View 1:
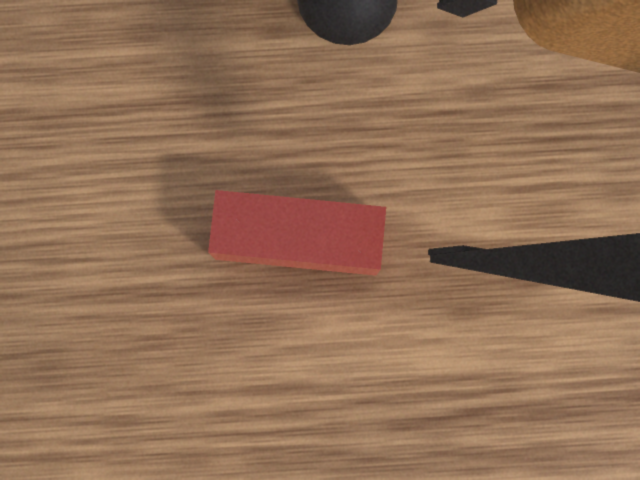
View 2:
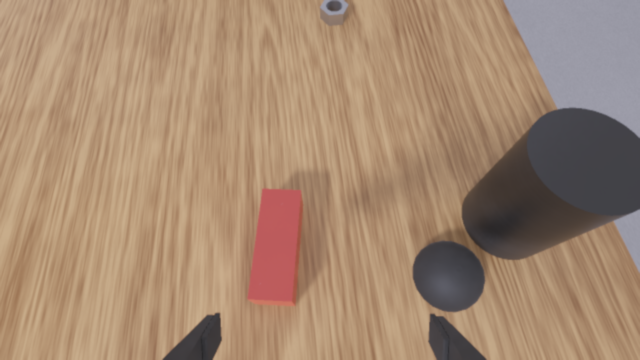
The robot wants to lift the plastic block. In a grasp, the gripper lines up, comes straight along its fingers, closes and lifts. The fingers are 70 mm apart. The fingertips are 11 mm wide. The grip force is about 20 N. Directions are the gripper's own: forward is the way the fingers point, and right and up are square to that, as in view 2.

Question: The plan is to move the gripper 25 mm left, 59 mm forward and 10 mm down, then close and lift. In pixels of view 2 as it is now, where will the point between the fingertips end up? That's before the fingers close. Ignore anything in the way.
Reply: (275, 278)

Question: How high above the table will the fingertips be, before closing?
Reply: 12 mm

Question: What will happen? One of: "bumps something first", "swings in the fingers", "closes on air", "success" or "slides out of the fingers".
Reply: success
